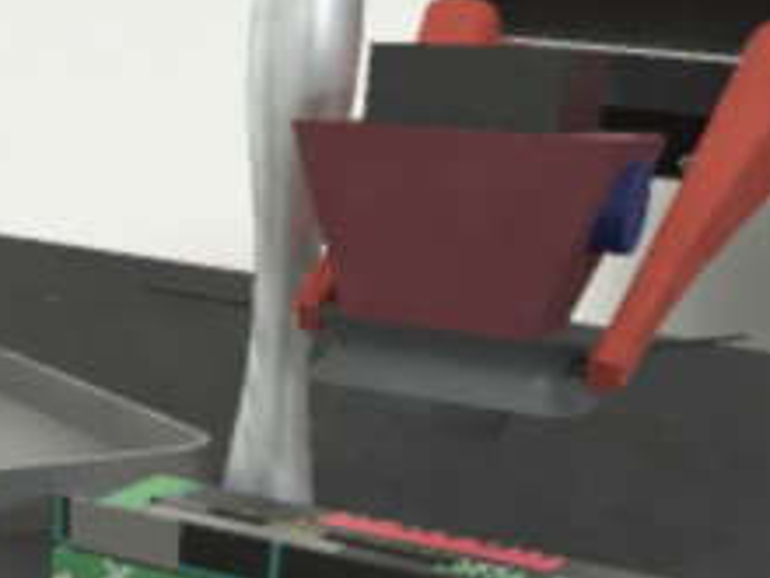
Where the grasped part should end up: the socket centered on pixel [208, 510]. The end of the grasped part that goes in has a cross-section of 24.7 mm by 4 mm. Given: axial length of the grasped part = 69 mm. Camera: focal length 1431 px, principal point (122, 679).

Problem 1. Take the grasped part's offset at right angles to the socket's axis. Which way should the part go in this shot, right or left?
It should go left.
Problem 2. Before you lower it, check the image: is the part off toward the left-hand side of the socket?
No
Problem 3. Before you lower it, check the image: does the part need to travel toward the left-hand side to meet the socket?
Yes
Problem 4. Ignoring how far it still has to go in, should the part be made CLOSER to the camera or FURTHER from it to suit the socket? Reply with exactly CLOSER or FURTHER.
CLOSER
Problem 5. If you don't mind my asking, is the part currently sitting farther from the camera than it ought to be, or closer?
farther
